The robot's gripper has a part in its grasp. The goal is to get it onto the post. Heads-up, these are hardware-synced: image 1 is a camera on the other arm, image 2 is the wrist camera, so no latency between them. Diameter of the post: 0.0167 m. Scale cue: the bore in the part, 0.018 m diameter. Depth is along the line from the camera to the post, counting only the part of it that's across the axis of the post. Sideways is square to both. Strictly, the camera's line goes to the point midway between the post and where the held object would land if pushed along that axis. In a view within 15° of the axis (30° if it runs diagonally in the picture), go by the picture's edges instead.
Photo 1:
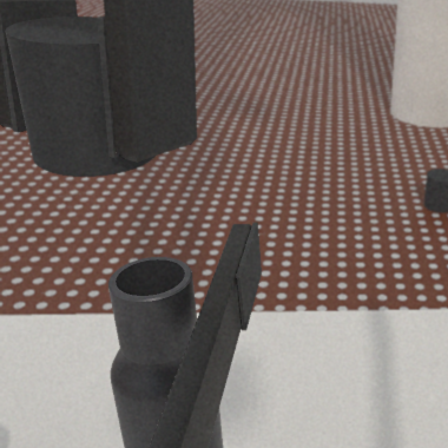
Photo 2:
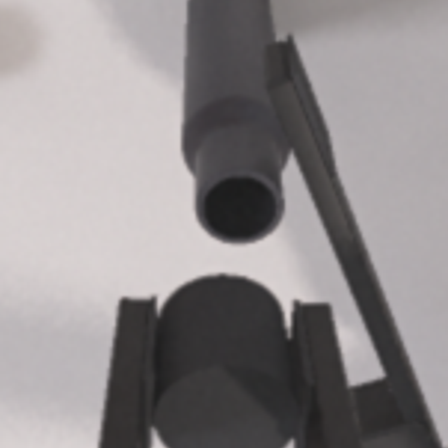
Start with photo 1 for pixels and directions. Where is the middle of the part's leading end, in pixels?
(98, 153)
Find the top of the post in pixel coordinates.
(150, 276)
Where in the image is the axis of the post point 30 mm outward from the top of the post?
(131, 142)
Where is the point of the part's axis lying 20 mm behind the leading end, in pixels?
(80, 42)
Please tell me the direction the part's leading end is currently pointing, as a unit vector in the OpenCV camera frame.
[-0.08, 0.87, 0.48]
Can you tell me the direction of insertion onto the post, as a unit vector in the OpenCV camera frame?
[-0.06, 0.88, 0.48]
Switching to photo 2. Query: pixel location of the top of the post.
(239, 208)
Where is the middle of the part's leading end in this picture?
(221, 324)
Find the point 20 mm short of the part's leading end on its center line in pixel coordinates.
(226, 410)
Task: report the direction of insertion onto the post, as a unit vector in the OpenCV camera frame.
[0.00, -0.60, 0.80]
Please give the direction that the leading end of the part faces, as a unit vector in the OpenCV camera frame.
[-0.03, -0.60, 0.80]
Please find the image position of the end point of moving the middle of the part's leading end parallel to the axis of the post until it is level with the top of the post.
(219, 229)
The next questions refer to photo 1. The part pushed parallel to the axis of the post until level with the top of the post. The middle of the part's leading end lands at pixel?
(120, 283)
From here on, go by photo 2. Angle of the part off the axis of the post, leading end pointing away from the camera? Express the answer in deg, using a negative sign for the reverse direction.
0
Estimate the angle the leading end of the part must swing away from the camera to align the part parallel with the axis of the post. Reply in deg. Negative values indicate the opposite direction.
0
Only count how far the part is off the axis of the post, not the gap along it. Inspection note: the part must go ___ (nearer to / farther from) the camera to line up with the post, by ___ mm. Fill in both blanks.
Nearer to, 4.4 mm
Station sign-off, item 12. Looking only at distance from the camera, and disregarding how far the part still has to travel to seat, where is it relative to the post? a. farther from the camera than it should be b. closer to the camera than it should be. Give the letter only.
a
